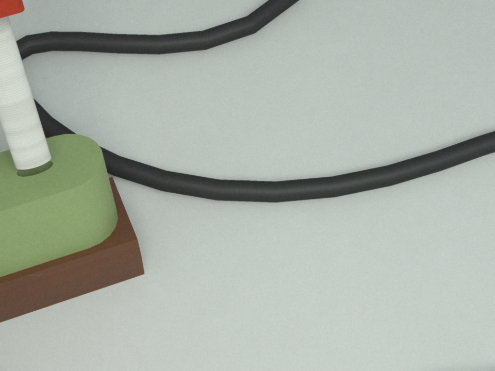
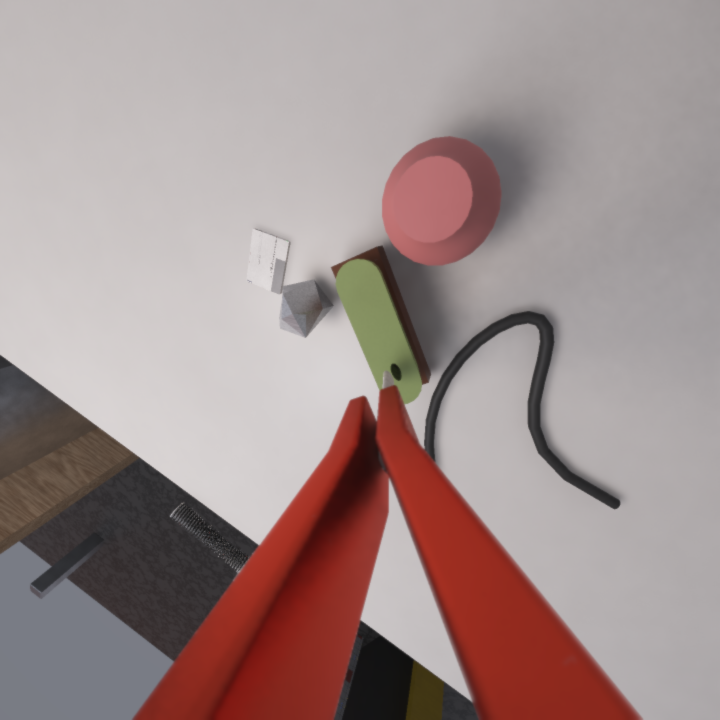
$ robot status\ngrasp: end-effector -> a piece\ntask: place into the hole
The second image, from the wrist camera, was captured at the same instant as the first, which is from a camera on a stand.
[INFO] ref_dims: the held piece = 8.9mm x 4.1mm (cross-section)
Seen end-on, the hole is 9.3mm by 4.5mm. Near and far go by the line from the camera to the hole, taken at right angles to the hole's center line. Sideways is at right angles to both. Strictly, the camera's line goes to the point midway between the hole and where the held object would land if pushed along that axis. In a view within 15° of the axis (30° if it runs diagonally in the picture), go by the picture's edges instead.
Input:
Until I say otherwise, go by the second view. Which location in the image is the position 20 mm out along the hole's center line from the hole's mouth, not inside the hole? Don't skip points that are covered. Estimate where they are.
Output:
[396, 387]
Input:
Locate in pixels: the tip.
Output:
[388, 379]
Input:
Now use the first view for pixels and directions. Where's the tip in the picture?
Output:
[33, 162]
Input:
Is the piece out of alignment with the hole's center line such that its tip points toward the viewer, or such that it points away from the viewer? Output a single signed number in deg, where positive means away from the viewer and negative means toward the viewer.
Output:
0
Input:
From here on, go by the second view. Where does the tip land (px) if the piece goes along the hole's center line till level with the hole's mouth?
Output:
[388, 375]
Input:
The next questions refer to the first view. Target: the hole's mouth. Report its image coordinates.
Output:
[34, 168]
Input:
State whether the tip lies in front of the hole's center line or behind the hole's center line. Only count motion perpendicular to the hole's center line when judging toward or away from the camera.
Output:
in front
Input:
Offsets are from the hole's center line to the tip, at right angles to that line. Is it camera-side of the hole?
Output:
Yes.
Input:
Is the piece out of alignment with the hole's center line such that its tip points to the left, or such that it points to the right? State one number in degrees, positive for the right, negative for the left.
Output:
0
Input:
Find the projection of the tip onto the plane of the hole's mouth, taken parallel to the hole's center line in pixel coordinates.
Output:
[38, 178]
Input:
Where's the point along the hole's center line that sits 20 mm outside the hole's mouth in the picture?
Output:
[15, 108]
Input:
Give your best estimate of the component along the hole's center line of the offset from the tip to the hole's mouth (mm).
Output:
5.4 mm
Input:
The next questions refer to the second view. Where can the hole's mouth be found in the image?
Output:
[396, 372]
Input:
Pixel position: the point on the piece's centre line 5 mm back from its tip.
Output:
[388, 383]
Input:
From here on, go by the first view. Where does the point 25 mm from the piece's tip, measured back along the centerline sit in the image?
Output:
[8, 84]
